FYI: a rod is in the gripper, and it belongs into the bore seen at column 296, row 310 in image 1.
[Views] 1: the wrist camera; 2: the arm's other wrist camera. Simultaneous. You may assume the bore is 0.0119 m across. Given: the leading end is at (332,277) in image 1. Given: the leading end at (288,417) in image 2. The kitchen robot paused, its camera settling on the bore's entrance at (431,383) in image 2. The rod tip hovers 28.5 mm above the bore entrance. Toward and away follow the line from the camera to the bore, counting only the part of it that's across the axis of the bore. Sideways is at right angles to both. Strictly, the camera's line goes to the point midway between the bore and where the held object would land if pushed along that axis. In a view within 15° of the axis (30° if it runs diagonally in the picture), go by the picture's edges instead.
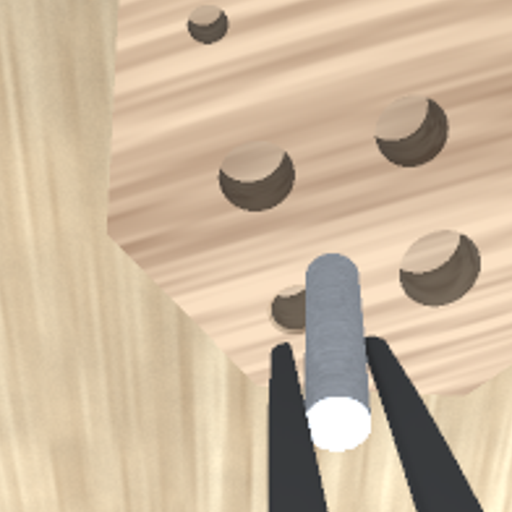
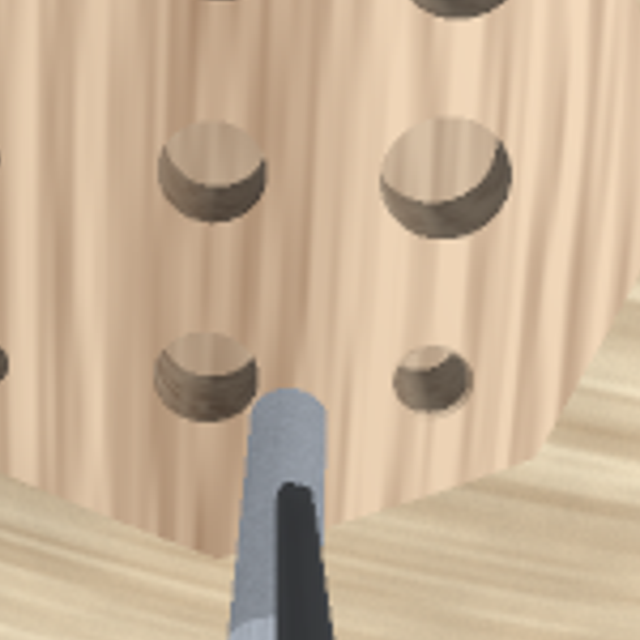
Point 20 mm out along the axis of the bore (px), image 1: (309,358)
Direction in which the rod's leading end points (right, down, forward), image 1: [0.19, -0.54, 0.82]
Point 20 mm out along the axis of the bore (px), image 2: (443,443)
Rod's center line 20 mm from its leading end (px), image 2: (282,507)
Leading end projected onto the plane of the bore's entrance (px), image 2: (287,332)
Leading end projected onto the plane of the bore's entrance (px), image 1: (309,214)
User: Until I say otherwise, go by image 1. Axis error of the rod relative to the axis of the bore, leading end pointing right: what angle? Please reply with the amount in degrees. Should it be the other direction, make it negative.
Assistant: +8
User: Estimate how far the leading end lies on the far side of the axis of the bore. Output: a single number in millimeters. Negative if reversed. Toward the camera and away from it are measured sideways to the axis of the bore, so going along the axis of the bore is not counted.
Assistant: -22.7
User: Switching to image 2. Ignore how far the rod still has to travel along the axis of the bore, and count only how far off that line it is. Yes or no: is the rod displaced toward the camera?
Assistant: Yes
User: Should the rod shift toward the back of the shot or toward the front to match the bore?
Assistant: Toward the back
